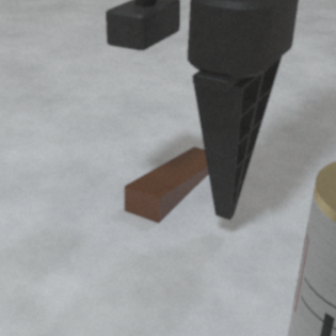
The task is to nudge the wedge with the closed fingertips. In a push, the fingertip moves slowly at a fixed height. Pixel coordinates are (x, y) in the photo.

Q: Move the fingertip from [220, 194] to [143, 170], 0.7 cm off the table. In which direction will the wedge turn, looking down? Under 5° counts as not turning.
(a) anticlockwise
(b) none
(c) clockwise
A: a
